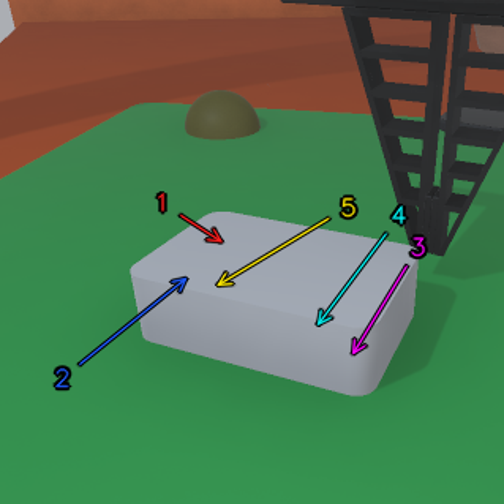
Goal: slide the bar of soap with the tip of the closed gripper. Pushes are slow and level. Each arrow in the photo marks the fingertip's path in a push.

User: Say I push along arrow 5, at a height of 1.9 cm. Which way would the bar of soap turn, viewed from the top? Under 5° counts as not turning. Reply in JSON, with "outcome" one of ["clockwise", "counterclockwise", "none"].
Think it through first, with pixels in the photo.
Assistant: The push goes from (328, 218) to (218, 284).
In the photo, it goes mostly left.
The center of mass is at (281, 291). Projected to the push's height, it's at (280, 277).
The push's line passes above the center of mass.
Pushing left, above the center of mass, turns it counterclockwise.
Answer: {"outcome": "counterclockwise"}
